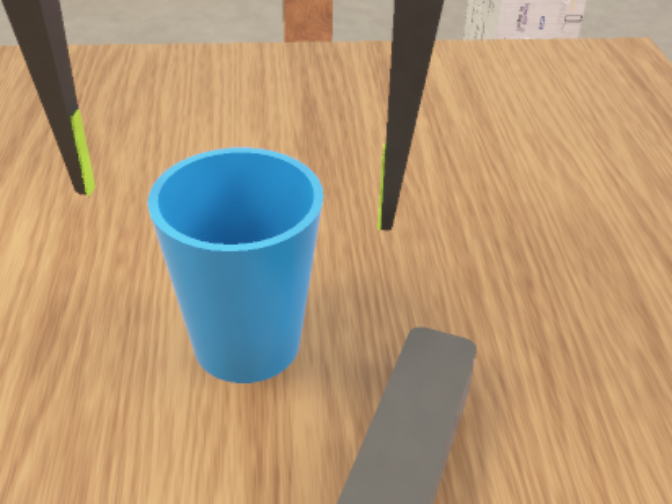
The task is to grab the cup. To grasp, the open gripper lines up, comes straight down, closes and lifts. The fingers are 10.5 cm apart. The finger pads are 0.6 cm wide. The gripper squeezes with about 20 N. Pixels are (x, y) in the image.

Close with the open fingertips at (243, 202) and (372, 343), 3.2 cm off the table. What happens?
It slips out as the fingers close.
